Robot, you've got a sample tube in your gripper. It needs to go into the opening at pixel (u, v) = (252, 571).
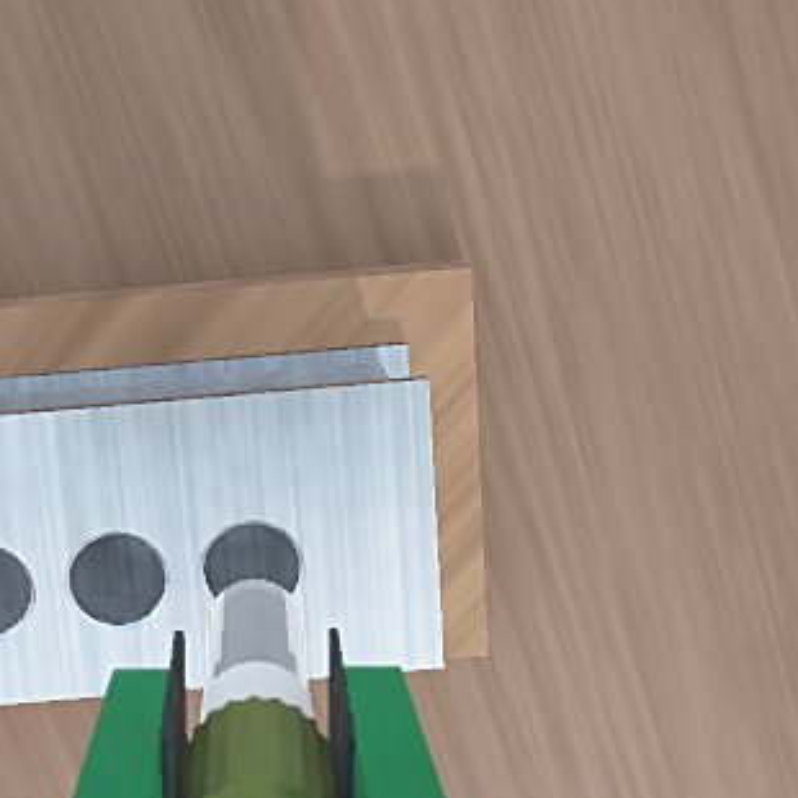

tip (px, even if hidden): (254, 619)
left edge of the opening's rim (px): (203, 573)
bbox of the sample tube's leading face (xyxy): [213, 580, 296, 658]
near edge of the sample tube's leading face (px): (252, 580)
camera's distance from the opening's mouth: 16.7 cm
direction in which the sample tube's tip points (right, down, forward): [0.00, -0.22, 0.97]
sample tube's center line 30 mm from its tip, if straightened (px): (263, 776)
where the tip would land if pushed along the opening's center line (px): (249, 518)
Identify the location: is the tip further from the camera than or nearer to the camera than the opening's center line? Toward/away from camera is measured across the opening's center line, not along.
nearer
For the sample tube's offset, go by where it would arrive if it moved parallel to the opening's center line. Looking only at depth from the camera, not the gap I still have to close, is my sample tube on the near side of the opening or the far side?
It's on the near side.
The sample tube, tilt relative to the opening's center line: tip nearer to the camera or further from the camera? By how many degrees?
further, 2 degrees
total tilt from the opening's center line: 2 degrees
